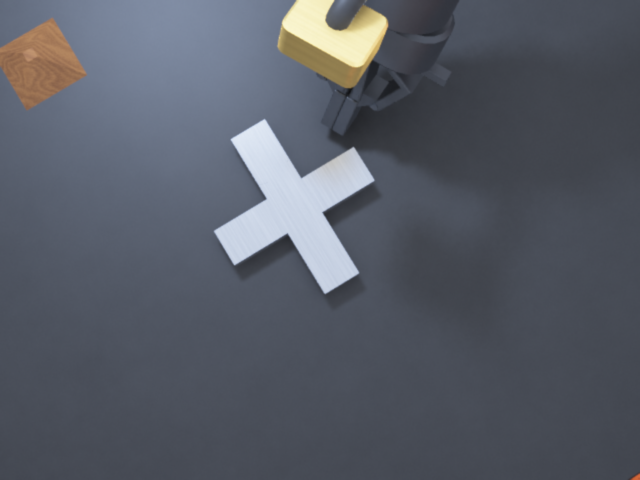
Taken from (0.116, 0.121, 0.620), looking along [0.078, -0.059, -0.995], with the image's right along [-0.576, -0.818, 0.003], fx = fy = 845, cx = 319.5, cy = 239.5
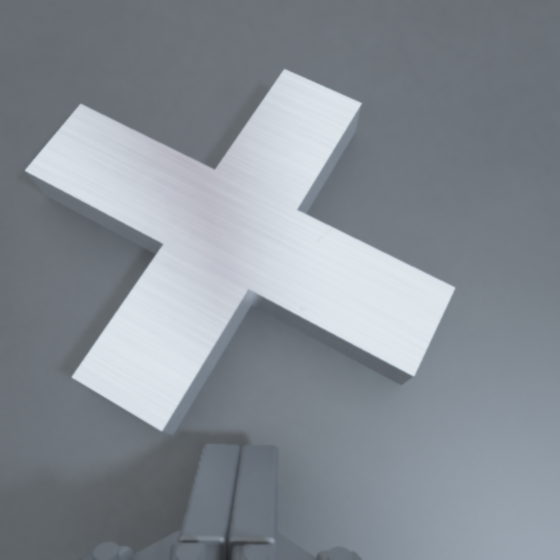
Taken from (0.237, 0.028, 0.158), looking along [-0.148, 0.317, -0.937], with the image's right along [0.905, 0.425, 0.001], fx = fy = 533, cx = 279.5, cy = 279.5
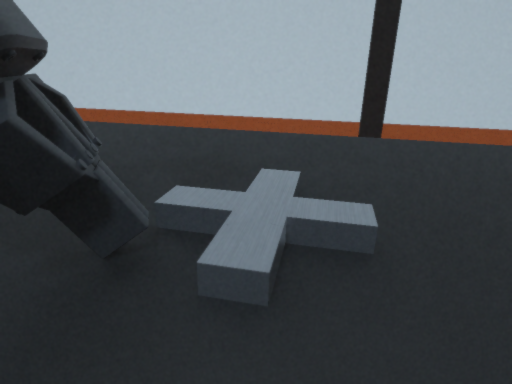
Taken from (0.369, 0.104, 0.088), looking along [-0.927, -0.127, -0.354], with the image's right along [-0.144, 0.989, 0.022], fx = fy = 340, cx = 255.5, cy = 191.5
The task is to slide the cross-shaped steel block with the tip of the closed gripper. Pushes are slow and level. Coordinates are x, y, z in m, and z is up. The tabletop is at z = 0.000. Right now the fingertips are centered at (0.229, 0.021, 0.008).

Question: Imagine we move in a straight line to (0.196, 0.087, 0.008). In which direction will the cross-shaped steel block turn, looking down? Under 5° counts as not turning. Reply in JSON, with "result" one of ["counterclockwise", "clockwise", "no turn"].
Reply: {"result": "no turn"}
